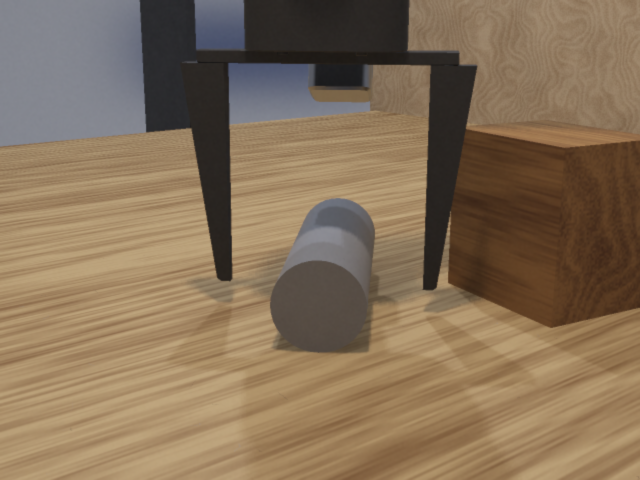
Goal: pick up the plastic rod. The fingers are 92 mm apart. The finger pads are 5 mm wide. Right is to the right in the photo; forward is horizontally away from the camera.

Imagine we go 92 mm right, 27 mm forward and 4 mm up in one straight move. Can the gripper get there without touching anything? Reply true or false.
false
